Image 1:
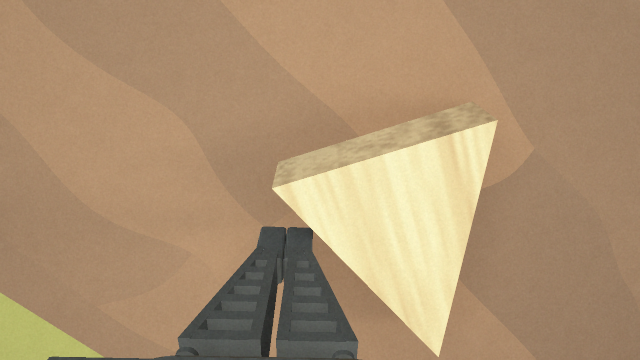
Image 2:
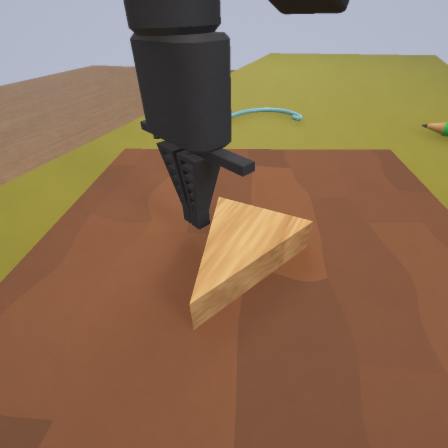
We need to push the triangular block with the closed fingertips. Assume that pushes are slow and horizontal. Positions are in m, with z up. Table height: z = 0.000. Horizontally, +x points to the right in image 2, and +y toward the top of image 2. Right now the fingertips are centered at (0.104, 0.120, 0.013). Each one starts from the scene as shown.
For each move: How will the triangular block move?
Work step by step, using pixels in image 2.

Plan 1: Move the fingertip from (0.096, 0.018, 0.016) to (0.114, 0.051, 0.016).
Center of mass: (243, 245)
Path: (159, 355) to (204, 294)
The line of the push goes through the center of mass.
That leaves almost no lever to turn it.
Answer: It slides along with almost no turn.

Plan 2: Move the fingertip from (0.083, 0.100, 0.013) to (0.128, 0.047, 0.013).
Center of mass: (243, 245)
Path: (162, 240) to (230, 302)
Looking along the push, its line passes 0.038 m right of the center of mass.
Pushing on the right turns it counterclockwise.
Answer: It slides, and turns counterclockwise by about 25° (seen from above).

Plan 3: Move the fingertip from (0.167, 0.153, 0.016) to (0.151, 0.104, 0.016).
Center of mass: (243, 245)
Path: (276, 192) to (263, 230)
Looking along the push, its line passes 0.010 m left of the center of mass.
Pushing on the left turns it clockwise.
Answer: It slides, and turns clockwise by about 20° (seen from above).

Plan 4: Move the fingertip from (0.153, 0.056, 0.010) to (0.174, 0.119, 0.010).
Center of mass: (243, 245)
Path: (276, 292) to (292, 223)
Looking along the push, its line passes 0.027 m right of the center of mass.
Pushing on the right turns it counterclockwise.
Answer: It slides, and turns counterclockwise by about 20° (seen from above).

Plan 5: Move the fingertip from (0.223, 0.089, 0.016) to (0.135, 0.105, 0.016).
Center of mass: (243, 245)
Path: (380, 242) to (239, 229)
Looking along the push, its line passes 0.010 m right of the center of mass.
Pushing on the right turns it counterclockwise.
Answer: It slides, and turns counterclockwise by about 45° (seen from above).
